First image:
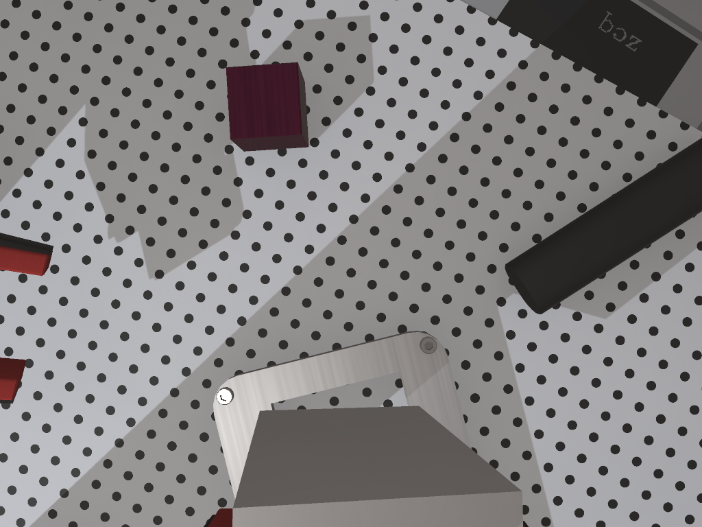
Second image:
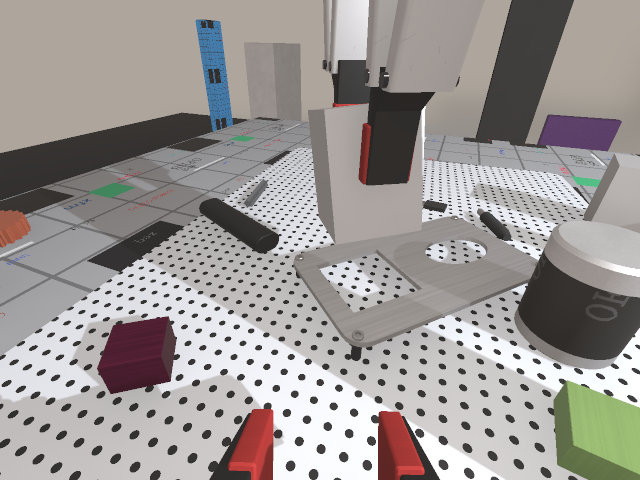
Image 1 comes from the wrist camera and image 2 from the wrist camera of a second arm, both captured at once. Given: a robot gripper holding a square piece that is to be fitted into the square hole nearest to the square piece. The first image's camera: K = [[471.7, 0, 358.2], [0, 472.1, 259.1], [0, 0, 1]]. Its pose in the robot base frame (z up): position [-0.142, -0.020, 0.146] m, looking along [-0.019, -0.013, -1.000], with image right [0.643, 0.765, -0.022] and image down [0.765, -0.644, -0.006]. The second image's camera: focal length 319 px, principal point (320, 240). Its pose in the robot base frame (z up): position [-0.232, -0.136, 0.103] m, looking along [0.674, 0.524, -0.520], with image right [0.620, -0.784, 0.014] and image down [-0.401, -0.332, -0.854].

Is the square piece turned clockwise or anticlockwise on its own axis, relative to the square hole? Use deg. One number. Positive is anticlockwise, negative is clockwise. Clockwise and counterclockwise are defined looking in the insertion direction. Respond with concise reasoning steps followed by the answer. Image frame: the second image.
Across its leading end, its midline runs from (326, 229) to (402, 217)
Matched to the square hole, that would run from (329, 232) to (397, 214)
So it's rolled about 15° clockwise
Answer: -15
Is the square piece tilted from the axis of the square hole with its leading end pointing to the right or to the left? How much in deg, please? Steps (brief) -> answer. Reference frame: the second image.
Leading end at (365, 223)
50 mm back along its center line: (360, 121)
If it were straight, that would be at (375, 123)
The difference has a component of 14.9 px to the left
At about 2.23 px/mm, that's 14.9 / 2.23 = 6.7 mm
Its tail end leans asin(6.7 / 50) = 8° that way, so its leading end points to the right
Answer: right, 8 degrees
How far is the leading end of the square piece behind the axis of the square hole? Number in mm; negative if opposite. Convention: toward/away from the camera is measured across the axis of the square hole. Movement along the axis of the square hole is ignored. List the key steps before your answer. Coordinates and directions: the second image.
The second image: leading end at (365, 223), square hole at (366, 276)
The first image: leading end at (340, 491), square hole at (351, 452)
Let g be the gap along the axis, d the offset away from the second image's camera, and s the offset to the right in the second image
s ≈ -4.1 mm
In the second image it looks 27.6 mm out along the axis: 0.8 g + 0.61 d + 0.01 s = 27.6
In the first image it looks -1.7 mm across the axis (right is positive): 0.96 d - 0.28 s = -1.7
Solving: g = 36.8 mm, d = -3.0 mm
Answer: -3.0
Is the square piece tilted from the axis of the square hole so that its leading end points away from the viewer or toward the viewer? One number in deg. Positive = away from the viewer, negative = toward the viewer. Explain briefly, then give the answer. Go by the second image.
Leading end at (365, 223)
50 mm back along its center line: (360, 121)
If it were straight, that would be at (375, 123)
The difference has a component of 2.8 px away from the viewer
At about 0.46 px/mm, that's 2.8 / 0.46 = 6.1 mm
Its tail end leans asin(6.1 / 50) = 7° that way, so its leading end points toward the viewer
Answer: -7
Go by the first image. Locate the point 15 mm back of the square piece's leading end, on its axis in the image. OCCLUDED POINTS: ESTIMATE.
(347, 517)
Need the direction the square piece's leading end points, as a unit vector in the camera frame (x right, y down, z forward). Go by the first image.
[-0.14, 0.08, 0.99]
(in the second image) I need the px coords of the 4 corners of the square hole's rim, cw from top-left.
(316, 265), (376, 249), (422, 288), (353, 312)
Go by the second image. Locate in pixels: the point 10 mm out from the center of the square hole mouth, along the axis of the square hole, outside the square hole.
(368, 262)
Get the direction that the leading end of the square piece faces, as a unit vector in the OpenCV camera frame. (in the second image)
[0.10, 0.92, 0.39]
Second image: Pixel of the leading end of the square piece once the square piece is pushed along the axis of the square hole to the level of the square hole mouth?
(359, 279)
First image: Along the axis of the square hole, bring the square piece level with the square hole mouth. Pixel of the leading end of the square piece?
(347, 437)
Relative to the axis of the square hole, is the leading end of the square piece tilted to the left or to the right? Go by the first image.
left
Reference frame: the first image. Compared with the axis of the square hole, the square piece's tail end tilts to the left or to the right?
right
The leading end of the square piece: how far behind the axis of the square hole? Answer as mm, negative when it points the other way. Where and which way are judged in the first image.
-4.7
